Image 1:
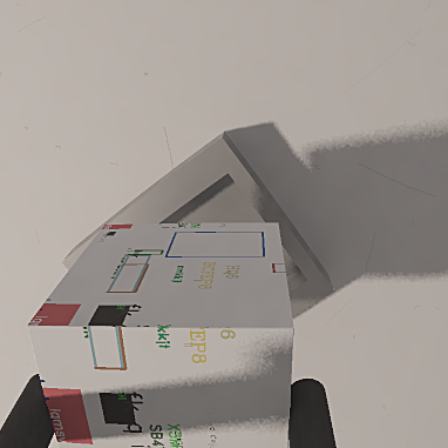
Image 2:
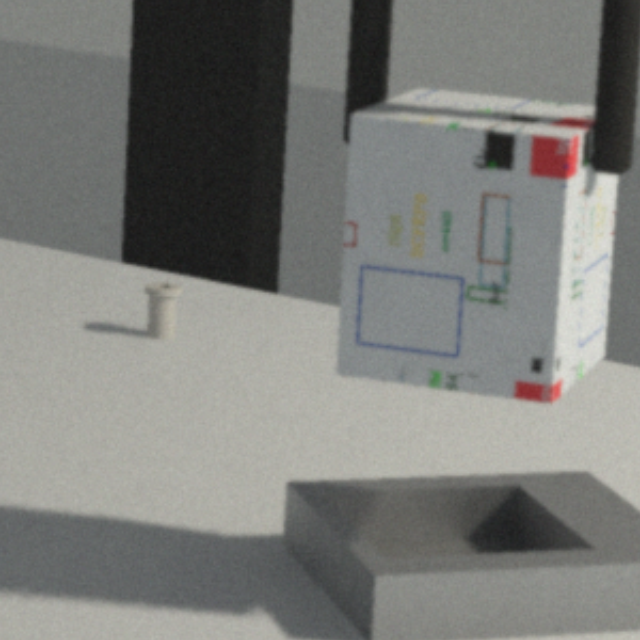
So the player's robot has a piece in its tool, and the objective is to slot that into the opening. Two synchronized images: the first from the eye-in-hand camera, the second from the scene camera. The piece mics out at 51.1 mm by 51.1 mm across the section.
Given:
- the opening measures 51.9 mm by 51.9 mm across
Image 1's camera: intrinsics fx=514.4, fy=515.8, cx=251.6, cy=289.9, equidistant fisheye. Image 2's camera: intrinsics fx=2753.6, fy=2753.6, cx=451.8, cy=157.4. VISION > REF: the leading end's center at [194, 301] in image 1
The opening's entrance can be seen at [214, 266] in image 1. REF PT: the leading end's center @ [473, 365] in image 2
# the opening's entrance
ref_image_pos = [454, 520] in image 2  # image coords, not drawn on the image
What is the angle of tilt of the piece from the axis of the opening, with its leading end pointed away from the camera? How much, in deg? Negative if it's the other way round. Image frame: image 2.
0.0
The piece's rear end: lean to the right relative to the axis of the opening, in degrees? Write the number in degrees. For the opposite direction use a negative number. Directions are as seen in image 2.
0.0
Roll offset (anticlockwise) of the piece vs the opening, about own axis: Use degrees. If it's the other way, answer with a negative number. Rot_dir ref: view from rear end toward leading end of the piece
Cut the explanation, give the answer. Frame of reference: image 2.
-35.6
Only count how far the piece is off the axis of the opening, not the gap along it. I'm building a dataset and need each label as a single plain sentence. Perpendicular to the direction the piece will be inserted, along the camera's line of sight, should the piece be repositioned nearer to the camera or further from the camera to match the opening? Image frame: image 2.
It should be repositioned further from the camera.
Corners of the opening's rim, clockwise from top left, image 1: [120, 252], [228, 173], [307, 280], [202, 346]
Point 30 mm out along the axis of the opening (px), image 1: [208, 301]
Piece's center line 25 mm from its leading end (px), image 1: [184, 344]
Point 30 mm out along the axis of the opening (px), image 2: [462, 398]
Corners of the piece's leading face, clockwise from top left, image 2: [336, 375], [403, 330], [604, 356], [551, 404]
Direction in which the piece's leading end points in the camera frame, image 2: [-0.06, 0.98, 0.17]
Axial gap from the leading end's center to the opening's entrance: 39.6 mm
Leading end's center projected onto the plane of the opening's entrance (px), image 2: [462, 527]
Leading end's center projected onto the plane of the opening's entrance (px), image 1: [204, 254]
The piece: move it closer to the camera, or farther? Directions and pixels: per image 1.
Farther
